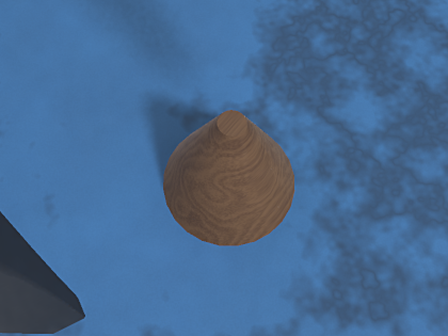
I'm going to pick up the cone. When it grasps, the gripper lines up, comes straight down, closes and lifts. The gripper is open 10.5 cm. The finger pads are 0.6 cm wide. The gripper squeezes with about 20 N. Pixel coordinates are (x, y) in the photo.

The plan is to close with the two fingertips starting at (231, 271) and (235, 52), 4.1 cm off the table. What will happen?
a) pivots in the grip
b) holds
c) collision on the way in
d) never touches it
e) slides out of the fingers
b
